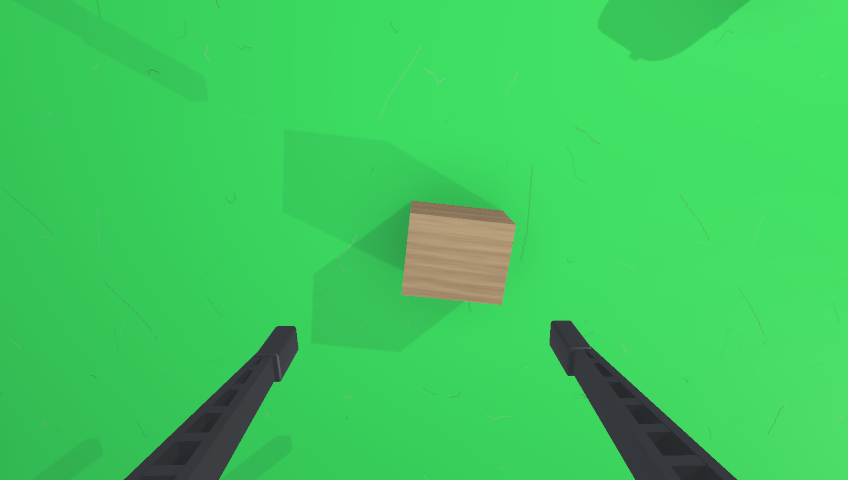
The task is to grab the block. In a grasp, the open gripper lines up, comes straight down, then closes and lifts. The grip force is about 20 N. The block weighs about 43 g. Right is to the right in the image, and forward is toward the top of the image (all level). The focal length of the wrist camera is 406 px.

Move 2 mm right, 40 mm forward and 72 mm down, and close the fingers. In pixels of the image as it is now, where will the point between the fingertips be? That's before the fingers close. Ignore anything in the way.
(426, 199)

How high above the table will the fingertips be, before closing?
10 mm

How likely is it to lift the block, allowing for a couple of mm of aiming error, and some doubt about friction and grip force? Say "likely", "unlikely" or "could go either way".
unlikely
